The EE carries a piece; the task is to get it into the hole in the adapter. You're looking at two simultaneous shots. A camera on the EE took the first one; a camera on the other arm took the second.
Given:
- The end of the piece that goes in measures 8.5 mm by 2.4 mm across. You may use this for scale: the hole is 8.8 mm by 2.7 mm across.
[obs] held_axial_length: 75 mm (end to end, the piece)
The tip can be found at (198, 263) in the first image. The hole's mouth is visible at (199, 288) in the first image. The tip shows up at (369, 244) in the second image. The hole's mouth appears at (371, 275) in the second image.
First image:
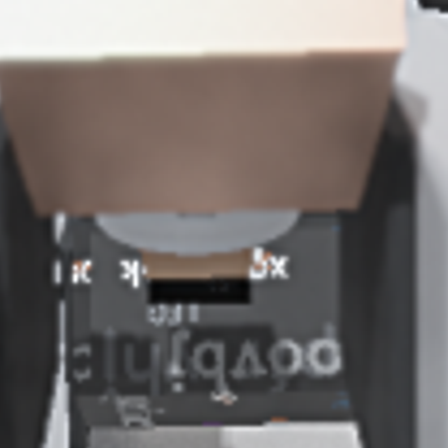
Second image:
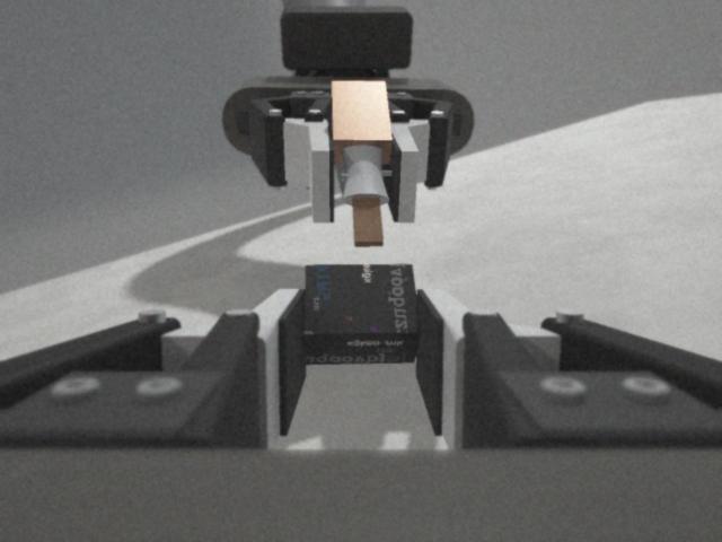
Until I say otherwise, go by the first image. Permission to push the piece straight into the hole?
Yes. It's lined up and straight, so push it straight in.
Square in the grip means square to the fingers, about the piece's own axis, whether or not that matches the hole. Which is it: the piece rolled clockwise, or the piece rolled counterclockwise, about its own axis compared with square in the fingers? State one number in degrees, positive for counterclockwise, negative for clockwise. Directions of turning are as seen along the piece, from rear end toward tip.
0
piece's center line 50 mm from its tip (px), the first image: (194, 90)
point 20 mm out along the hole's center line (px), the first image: (198, 239)
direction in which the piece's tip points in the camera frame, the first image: [0.01, 0.31, 0.95]
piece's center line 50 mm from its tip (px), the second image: (361, 135)
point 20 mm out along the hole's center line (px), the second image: (367, 222)
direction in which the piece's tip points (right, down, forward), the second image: [0.05, 0.78, -0.63]
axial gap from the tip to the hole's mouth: 12 mm
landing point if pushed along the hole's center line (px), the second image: (371, 275)
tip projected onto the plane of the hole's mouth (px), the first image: (198, 290)
